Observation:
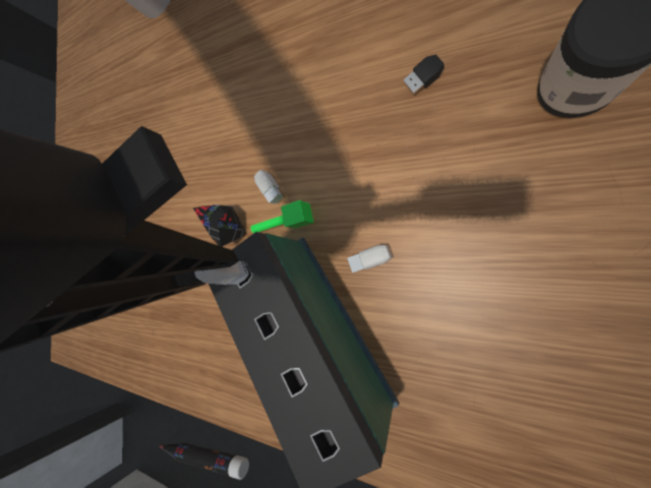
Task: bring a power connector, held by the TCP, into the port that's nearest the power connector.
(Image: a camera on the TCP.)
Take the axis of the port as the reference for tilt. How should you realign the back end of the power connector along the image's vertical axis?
Tilt it down
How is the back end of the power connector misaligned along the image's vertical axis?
Tilted up
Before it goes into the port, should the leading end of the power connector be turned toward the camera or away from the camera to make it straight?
away
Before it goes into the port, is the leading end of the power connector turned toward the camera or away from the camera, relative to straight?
toward
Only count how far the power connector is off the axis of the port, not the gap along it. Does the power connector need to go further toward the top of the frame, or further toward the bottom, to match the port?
Further toward the bottom
